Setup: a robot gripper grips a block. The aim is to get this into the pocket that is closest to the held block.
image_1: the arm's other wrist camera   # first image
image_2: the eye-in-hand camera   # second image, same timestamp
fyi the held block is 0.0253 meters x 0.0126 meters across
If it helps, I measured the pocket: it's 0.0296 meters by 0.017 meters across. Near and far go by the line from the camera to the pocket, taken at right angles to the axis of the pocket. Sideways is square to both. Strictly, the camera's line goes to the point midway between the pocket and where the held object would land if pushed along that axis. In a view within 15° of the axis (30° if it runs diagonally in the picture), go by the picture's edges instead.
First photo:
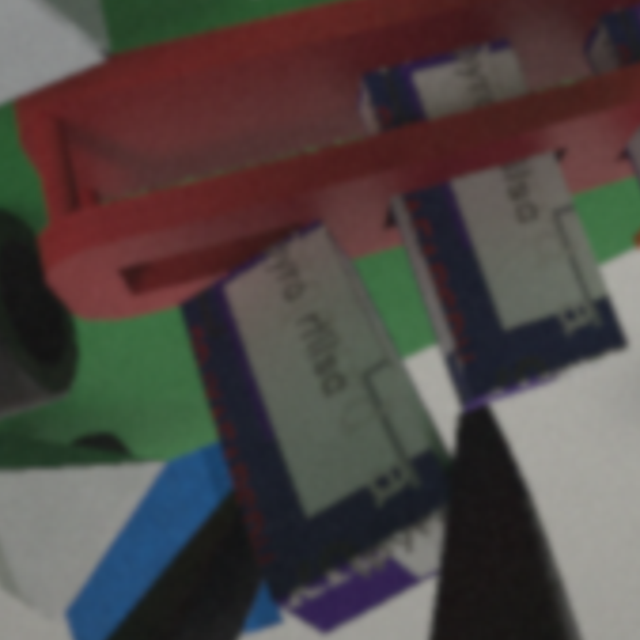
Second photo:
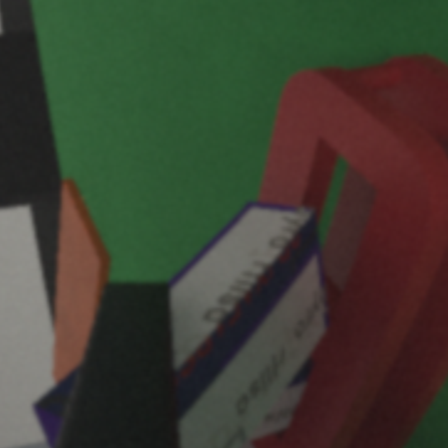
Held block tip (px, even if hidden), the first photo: (267,283)
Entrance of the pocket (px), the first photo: (217,260)
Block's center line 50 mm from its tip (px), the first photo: (374,543)
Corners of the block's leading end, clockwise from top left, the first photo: (181,302), (316,219), (351,264), (221,343)
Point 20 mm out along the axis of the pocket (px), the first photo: (252,383)
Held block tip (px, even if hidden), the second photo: (291,263)
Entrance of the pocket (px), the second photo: (327,229)
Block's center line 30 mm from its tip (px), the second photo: (200,373)
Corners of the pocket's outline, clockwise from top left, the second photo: (319,134), (378,190), (332,318), (285,260)
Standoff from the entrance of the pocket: 5.6 mm
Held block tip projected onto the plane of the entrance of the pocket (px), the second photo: (317,256)
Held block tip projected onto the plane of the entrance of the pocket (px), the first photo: (257,250)
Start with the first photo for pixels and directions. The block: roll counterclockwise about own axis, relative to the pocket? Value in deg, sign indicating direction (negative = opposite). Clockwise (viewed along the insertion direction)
20
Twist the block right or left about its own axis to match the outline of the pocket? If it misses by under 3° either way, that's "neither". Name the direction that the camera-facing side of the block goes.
Right
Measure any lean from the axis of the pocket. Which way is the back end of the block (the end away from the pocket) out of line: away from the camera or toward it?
Toward it
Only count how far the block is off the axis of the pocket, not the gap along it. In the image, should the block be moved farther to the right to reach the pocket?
No
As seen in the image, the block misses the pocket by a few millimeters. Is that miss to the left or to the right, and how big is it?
To the right, 6.5 mm
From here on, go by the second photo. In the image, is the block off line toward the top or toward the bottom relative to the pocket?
Toward the bottom
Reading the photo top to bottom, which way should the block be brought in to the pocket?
Toward the top
